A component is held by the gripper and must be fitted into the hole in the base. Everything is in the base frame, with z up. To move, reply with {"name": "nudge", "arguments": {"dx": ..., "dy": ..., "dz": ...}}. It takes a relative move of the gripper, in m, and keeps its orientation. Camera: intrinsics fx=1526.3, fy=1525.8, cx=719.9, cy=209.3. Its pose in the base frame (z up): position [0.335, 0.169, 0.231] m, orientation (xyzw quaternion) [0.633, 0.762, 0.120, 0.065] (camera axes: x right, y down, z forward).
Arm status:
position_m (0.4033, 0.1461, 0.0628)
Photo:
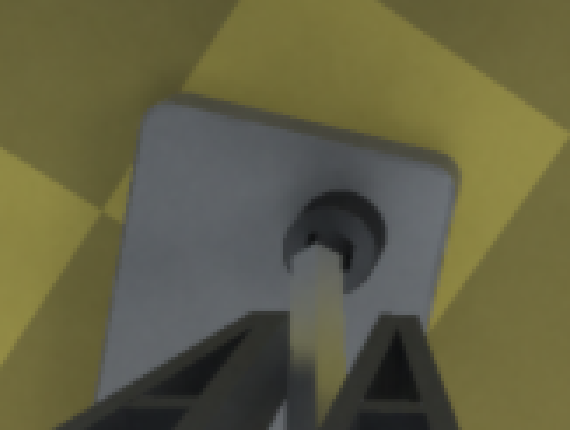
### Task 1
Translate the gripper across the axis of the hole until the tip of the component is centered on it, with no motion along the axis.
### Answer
{"name": "nudge", "arguments": {"dx": 0.0007, "dy": -0.0001, "dz": 0.0000}}
